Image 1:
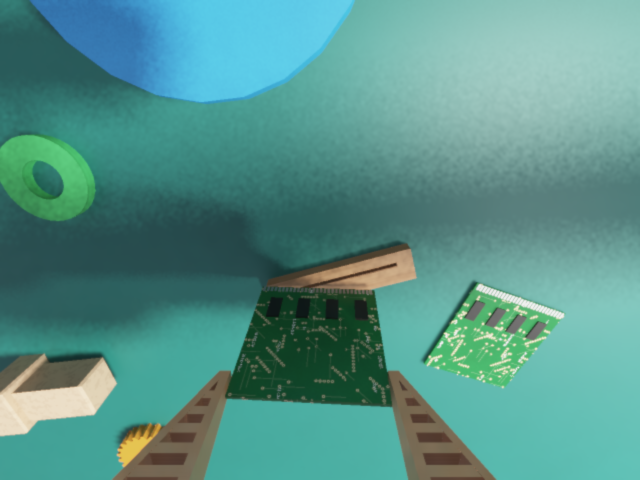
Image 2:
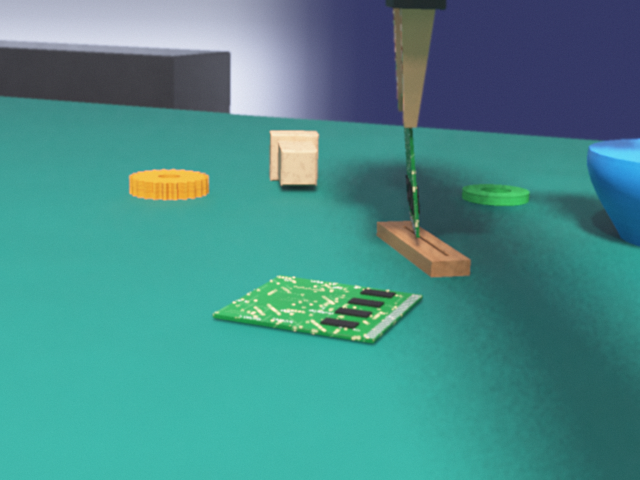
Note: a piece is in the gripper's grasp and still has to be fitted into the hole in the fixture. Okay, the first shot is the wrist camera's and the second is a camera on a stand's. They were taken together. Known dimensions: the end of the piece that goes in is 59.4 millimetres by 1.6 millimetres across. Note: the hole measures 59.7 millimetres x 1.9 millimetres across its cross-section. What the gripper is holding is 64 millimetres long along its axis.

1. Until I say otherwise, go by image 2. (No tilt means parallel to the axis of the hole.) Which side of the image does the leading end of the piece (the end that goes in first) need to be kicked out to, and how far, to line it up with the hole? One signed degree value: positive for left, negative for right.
6°
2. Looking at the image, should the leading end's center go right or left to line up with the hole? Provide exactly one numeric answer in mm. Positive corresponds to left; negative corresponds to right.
-5.3
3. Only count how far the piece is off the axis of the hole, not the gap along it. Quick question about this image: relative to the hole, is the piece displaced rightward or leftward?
It's displaced leftward.
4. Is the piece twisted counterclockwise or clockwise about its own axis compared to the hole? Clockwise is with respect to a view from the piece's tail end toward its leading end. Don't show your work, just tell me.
clockwise
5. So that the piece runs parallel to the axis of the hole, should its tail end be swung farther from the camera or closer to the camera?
closer
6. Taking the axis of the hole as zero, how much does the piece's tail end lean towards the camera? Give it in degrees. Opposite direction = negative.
-3
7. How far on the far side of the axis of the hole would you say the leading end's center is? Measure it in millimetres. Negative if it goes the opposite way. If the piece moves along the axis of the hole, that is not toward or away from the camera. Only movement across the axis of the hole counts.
12.3
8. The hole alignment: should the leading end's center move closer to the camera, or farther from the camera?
closer
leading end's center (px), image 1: (318, 289)
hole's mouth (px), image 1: (341, 278)
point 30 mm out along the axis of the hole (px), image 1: (346, 312)
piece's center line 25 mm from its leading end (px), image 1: (314, 322)
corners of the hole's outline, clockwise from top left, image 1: (289, 290), (395, 263), (395, 266), (290, 293)
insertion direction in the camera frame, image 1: [0.00, -0.39, 0.92]
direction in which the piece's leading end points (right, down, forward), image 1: [0.06, -0.49, 0.87]
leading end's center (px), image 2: (414, 227)
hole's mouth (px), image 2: (425, 239)
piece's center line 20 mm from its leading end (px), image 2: (411, 186)
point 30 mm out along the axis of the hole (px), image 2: (428, 177)
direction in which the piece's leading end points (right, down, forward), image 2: [0.08, 0.98, 0.17]
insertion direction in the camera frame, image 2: [-0.03, 0.97, 0.23]
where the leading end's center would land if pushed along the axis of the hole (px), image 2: (414, 233)
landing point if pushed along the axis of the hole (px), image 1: (318, 285)
